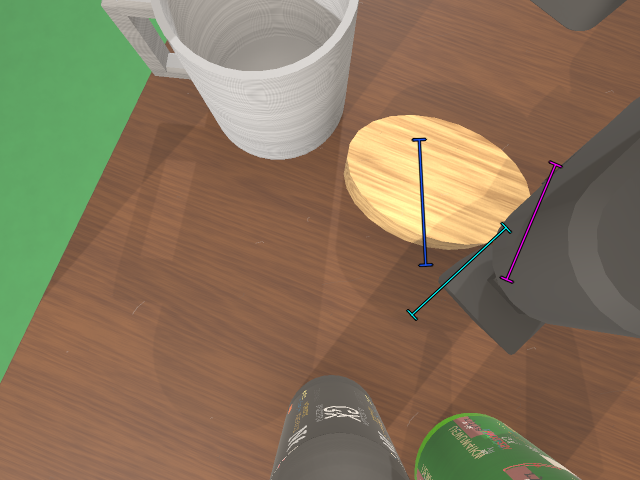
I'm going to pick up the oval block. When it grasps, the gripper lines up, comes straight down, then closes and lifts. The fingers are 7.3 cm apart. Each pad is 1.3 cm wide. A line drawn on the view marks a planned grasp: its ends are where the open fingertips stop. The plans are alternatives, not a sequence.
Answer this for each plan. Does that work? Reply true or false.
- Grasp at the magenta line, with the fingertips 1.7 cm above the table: false
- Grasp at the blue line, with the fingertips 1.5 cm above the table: false
